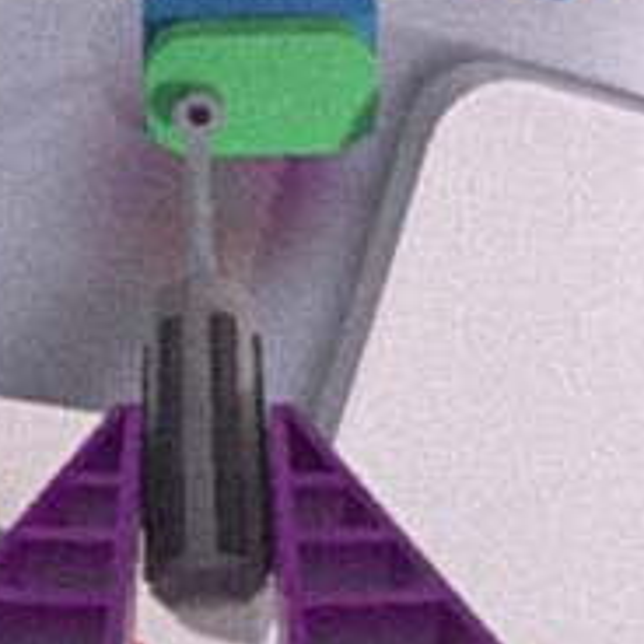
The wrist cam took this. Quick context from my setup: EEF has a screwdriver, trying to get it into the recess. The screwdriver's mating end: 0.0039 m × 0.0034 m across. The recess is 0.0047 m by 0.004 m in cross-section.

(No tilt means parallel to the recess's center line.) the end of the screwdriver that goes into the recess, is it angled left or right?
left
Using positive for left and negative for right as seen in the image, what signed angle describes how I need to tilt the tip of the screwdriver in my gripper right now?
-2°
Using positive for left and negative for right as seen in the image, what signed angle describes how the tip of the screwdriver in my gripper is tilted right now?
2°
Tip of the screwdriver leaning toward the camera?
Yes
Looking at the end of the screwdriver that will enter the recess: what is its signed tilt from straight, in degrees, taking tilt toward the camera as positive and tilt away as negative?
21°
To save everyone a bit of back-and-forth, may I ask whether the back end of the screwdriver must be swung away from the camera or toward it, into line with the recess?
Toward
